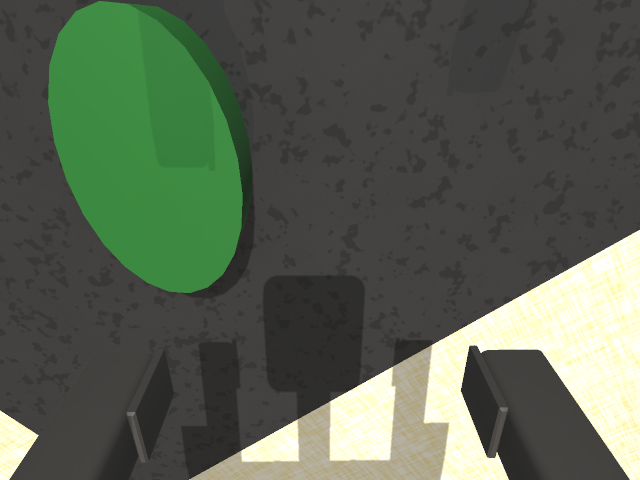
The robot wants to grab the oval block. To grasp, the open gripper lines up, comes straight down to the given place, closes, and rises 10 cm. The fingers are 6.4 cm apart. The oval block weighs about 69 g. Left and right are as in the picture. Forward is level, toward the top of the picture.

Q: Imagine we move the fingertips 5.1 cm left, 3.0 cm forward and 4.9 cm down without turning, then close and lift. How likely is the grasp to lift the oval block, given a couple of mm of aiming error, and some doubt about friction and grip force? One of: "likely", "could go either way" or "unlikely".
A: could go either way

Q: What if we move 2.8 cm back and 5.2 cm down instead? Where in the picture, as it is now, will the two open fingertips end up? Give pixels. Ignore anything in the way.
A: [225, 326] and [406, 324]

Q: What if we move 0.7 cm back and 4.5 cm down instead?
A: [215, 284] and [417, 282]

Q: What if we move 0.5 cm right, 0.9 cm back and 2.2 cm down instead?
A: [218, 339] and [453, 336]
